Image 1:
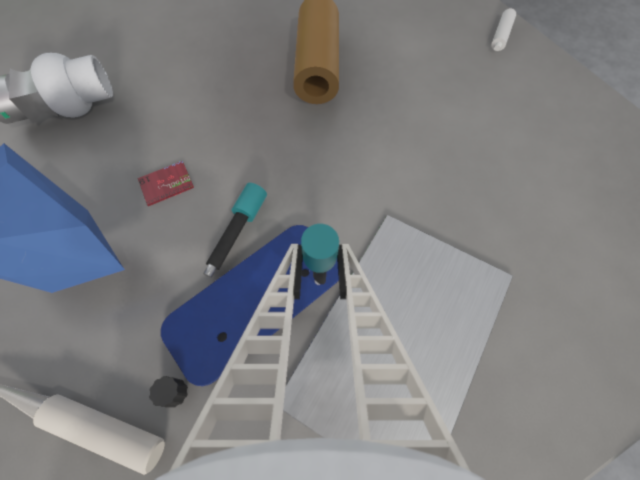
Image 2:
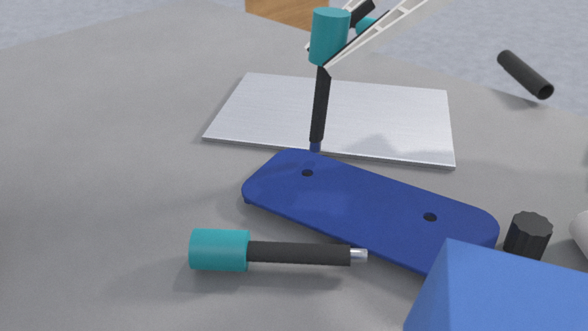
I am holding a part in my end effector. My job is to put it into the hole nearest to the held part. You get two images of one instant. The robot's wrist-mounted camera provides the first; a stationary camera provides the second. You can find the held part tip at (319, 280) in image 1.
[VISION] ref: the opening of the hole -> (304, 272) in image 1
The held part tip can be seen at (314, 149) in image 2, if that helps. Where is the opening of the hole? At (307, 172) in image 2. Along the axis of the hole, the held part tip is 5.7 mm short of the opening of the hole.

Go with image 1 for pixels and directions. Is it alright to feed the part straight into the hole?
Not yet. Tilt the part's back end 5.8° farther from the camera, pivoting on its tip. Move the part 7.7 mm left and 7.7 mm farther from the camera. Then guide it straight in.

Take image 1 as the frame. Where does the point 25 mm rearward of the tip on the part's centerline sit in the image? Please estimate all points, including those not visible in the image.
(319, 267)

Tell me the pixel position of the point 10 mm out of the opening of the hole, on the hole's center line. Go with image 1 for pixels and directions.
(303, 265)

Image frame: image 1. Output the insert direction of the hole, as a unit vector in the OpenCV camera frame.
[0.02, 0.44, 0.90]

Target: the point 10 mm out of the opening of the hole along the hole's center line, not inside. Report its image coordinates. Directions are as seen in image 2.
(307, 154)

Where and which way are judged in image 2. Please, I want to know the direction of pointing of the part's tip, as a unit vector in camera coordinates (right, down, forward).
[-0.08, 0.84, 0.54]

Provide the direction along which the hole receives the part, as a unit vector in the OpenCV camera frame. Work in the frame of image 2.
[0.00, 0.81, 0.59]

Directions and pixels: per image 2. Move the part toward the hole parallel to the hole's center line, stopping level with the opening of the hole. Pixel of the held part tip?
(314, 159)

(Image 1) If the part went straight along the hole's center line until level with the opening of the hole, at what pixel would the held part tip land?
(319, 283)

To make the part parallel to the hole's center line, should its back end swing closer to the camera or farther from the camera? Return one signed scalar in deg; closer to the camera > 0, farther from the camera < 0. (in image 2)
+3.4

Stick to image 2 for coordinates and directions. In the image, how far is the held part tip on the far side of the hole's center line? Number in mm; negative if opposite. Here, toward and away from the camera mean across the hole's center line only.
+10.4
